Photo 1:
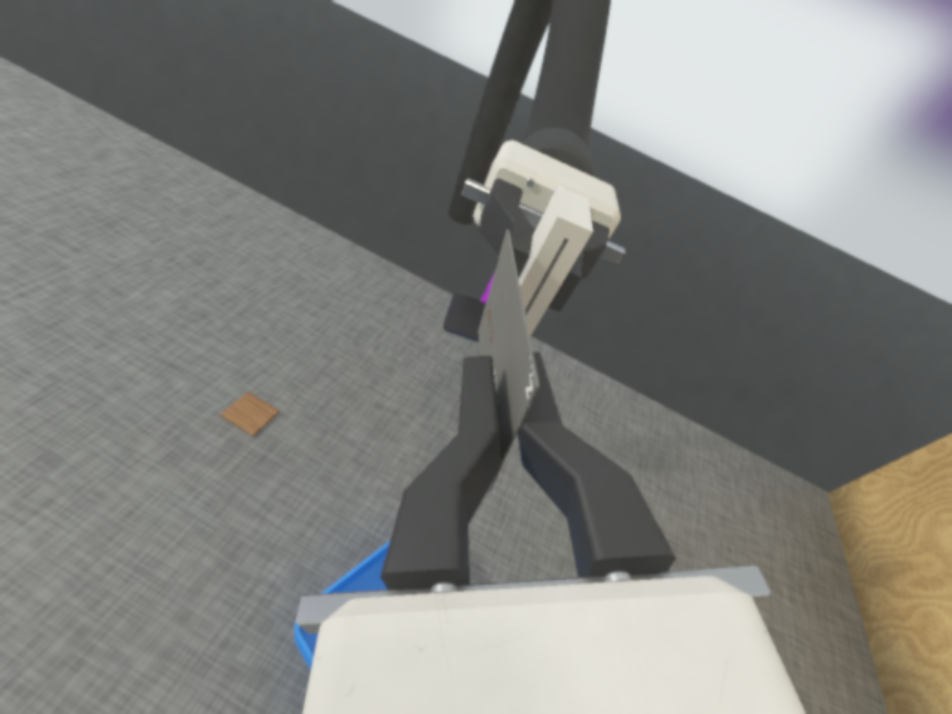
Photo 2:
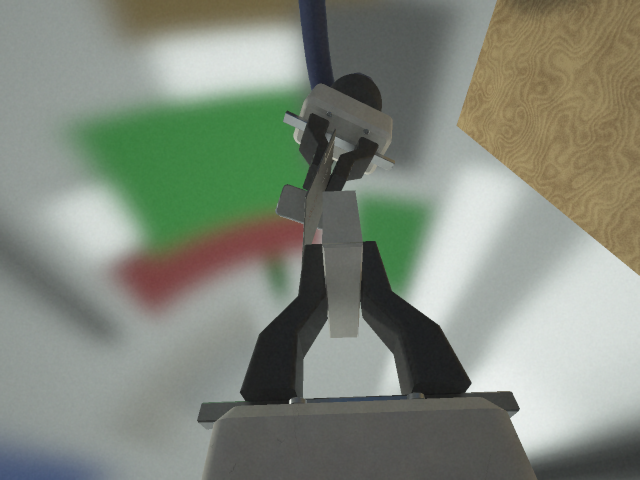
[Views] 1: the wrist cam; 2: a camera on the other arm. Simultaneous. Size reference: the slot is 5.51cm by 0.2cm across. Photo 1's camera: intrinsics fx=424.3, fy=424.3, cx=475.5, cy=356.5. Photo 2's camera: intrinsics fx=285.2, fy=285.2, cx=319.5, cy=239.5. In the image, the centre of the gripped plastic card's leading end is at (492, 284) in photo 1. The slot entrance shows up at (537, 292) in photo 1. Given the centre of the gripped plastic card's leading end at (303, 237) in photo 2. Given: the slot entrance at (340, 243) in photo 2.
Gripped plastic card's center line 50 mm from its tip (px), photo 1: (500, 362)
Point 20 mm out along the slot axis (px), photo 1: (535, 317)
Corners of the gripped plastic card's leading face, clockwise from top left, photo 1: (505, 232), (507, 232), (480, 328), (479, 328)
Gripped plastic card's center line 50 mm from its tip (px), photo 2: (321, 188)
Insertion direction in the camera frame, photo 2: [-0.01, 0.68, -0.74]
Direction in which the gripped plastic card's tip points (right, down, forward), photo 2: [-0.20, 0.66, -0.72]
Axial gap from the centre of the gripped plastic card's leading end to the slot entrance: 0.001 m
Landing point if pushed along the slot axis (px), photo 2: (303, 238)
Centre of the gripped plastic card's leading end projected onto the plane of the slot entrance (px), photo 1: (492, 284)
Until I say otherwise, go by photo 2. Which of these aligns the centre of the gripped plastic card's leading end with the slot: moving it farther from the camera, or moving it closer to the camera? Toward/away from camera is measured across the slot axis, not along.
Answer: Farther
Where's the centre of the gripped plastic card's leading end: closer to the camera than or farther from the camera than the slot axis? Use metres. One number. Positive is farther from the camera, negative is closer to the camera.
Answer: -0.004
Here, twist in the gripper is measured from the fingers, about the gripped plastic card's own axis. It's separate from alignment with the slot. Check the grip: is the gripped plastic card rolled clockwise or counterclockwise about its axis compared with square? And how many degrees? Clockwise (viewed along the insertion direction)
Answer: Clockwise, 16.1°
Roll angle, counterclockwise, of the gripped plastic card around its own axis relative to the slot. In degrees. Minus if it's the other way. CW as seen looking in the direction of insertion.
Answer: 8.2
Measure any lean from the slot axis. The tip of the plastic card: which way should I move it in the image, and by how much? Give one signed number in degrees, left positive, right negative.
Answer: -11.1°
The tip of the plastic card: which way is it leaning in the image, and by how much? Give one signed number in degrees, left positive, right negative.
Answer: 11.1°
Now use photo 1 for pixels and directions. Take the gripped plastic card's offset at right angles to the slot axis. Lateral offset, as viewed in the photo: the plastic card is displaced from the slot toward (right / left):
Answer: Left
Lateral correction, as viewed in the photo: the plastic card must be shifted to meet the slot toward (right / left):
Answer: Right
